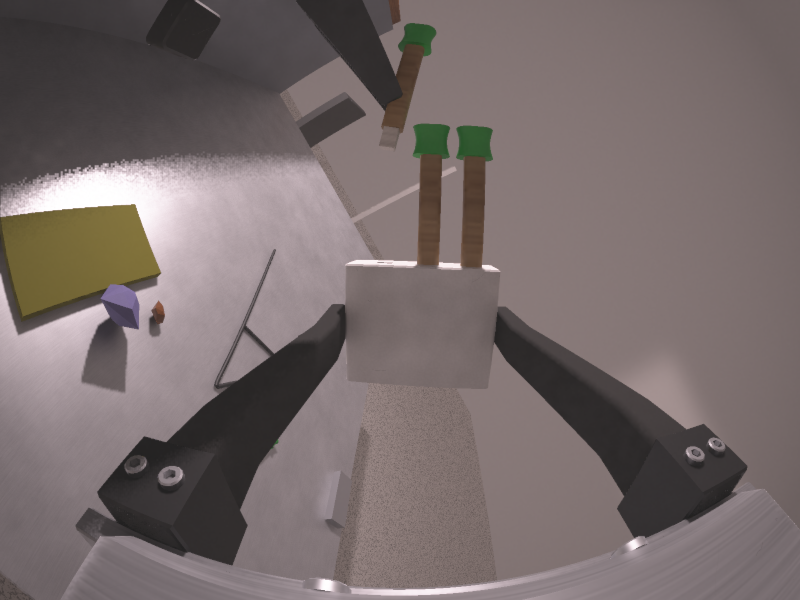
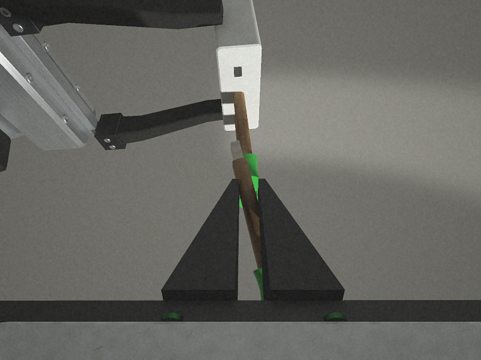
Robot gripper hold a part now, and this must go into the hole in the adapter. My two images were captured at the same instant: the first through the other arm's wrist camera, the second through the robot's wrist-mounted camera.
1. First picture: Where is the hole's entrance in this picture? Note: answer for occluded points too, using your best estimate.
(384, 262)
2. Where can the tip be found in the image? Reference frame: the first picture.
(386, 148)
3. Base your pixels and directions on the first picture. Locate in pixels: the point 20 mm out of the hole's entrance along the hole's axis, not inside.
(386, 214)
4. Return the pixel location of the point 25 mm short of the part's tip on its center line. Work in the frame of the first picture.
(400, 97)
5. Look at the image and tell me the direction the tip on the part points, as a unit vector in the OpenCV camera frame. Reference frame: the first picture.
[-0.22, 0.97, 0.08]
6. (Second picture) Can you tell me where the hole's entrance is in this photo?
(237, 71)
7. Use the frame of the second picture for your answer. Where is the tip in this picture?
(234, 144)
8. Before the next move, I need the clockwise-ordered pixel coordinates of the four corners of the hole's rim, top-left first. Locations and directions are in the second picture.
(233, 67), (241, 66), (242, 76), (234, 77)
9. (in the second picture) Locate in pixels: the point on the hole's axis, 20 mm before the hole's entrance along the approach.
(241, 99)
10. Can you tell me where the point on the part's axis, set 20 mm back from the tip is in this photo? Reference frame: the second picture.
(245, 186)
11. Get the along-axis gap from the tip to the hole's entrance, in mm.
47
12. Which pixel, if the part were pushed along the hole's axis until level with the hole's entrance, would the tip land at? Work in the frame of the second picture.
(227, 73)
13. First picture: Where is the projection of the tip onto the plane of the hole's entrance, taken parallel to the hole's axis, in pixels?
(383, 263)
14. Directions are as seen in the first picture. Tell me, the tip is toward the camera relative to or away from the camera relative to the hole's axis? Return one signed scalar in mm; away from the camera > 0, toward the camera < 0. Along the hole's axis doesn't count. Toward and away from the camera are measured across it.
-5
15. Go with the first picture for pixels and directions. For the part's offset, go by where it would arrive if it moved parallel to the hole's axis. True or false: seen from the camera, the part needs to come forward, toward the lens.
False
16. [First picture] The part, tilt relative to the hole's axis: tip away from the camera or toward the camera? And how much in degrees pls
7° toward
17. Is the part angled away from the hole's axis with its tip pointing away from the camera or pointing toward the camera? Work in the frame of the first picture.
toward
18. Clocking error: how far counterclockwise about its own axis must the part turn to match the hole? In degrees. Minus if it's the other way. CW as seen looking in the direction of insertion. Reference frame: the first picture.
1
